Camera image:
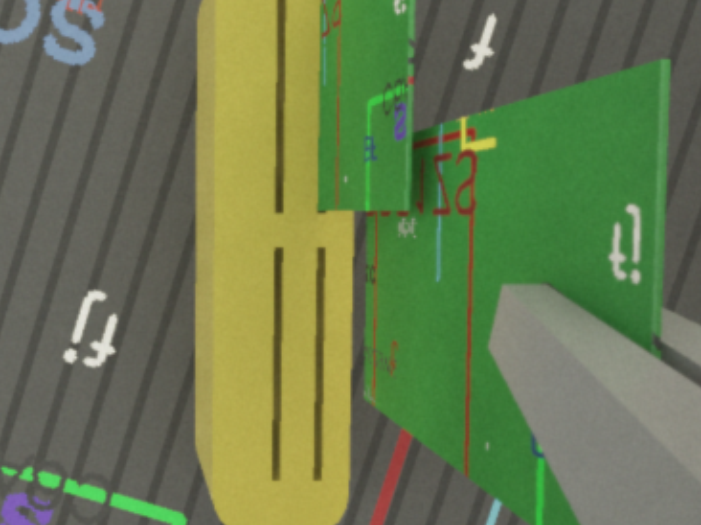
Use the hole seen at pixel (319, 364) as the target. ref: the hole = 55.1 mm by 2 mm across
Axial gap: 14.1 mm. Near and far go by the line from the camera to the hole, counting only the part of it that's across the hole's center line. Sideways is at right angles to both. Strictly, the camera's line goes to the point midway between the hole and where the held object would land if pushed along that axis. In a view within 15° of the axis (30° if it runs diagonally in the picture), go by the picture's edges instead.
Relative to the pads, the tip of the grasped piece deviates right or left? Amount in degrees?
0°
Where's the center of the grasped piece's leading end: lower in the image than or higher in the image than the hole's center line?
Higher
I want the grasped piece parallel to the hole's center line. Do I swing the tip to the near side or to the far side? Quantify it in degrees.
1° to the near side
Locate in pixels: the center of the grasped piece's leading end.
(367, 273)
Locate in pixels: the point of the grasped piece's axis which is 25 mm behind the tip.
(413, 283)
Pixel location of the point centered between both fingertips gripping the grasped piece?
(545, 311)
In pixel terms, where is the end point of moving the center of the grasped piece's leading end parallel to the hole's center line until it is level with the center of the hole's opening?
(347, 267)
